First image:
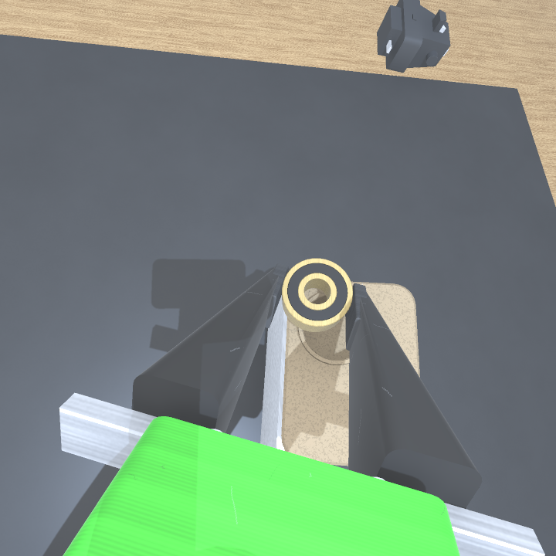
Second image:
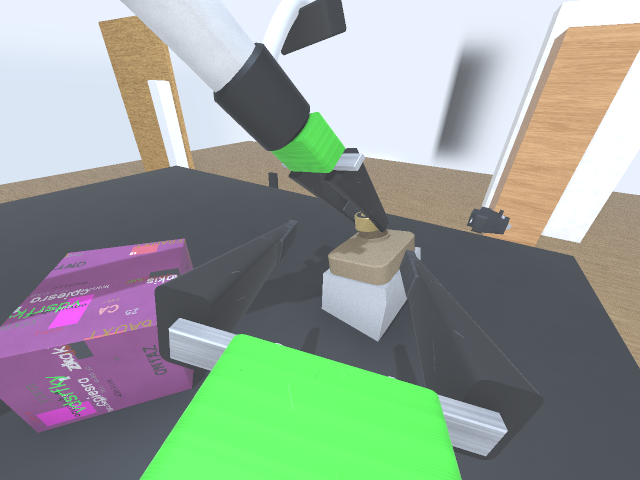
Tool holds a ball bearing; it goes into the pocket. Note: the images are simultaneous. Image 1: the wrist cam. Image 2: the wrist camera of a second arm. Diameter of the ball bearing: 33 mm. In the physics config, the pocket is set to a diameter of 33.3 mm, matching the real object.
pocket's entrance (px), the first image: (336, 325)
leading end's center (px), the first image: (314, 299)
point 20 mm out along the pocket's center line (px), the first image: (341, 317)
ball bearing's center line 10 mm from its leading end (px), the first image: (316, 294)
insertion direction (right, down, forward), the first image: [0.03, 0.30, 0.95]
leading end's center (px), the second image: (369, 226)
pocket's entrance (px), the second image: (373, 232)
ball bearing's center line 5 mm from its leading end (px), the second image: (369, 222)
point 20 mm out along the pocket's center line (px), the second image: (371, 216)
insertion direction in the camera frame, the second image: [0.15, 0.92, 0.37]
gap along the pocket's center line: 2.0 mm
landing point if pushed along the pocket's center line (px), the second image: (369, 228)
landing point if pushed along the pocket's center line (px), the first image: (314, 300)
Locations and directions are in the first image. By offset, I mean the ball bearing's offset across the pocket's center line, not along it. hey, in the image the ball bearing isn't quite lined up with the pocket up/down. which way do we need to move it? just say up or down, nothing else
down
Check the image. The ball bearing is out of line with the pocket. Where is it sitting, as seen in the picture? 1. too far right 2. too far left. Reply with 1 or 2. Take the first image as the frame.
2
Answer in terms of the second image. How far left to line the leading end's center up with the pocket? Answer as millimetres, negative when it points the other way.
-3.8
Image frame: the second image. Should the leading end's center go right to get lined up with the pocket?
yes
